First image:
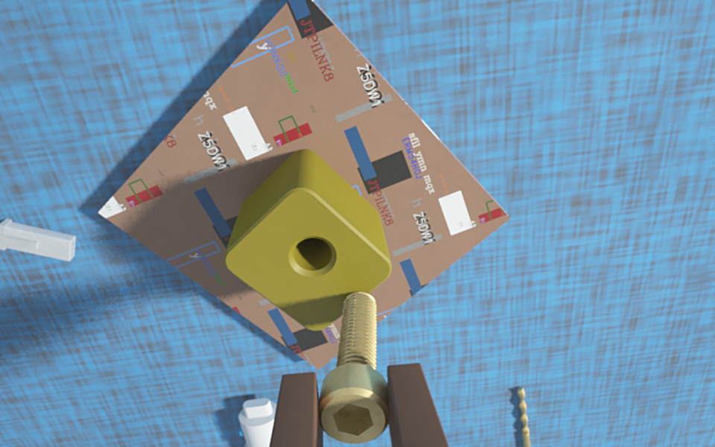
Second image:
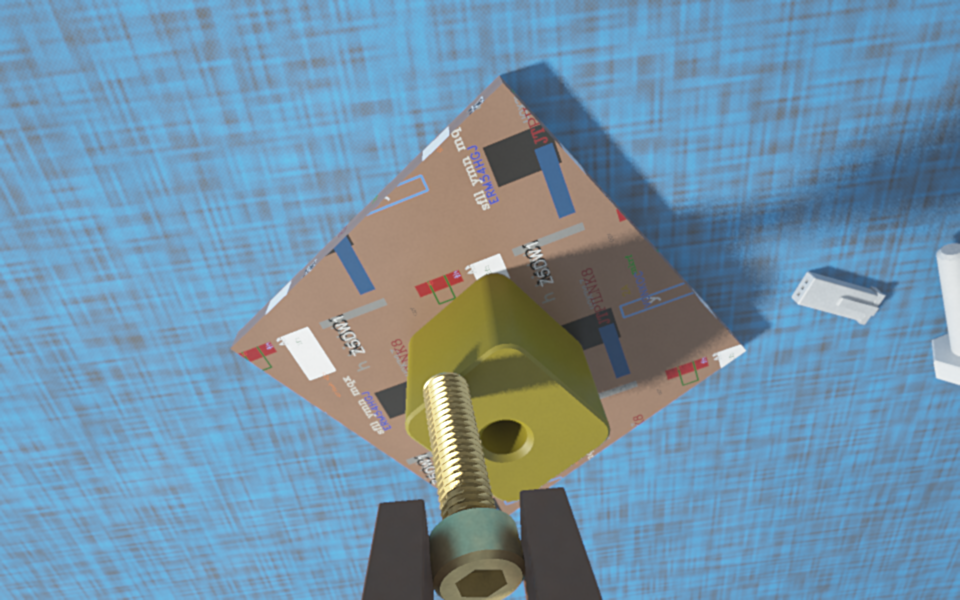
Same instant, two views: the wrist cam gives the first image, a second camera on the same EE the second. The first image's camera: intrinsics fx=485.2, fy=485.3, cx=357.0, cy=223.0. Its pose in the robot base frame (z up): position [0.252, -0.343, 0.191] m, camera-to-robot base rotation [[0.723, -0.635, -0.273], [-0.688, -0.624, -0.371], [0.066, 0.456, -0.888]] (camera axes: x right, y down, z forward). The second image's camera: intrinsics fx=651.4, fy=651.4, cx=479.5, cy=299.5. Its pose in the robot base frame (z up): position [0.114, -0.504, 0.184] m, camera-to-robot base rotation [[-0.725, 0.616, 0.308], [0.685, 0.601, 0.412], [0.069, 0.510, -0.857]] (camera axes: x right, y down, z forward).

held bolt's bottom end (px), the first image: (360, 305)
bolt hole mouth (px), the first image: (312, 256)
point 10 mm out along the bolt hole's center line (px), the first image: (312, 273)
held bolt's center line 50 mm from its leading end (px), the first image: (353, 405)
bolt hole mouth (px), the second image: (504, 441)
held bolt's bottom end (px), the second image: (445, 388)
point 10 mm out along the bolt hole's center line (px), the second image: (508, 467)
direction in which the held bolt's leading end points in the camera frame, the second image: [-0.17, -0.58, 0.80]
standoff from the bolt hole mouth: 0.9 mm
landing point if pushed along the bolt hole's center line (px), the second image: (445, 385)
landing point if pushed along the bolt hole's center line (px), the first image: (359, 303)
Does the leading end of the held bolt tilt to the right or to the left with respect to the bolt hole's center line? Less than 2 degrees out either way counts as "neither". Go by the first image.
right
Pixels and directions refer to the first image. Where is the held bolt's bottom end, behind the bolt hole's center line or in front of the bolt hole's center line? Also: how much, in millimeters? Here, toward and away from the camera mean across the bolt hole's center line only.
behind, 20.7 mm
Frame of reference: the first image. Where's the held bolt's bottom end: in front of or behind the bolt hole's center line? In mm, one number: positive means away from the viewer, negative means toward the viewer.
20.7
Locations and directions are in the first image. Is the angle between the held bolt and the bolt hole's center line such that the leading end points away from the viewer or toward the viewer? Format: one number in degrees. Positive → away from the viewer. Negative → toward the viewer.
5
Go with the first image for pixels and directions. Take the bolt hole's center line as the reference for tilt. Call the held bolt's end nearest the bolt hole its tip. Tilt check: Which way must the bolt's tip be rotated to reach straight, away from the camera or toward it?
The tip must be rotated 5° toward the camera.
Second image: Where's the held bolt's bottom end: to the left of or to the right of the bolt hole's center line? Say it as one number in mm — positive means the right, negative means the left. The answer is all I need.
-14.5
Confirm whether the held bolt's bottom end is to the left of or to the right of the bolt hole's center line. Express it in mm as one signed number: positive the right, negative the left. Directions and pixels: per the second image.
-14.5
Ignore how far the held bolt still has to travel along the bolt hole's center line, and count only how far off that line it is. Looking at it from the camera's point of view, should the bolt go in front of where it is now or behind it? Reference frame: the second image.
behind
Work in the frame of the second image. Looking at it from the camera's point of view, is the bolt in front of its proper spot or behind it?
front
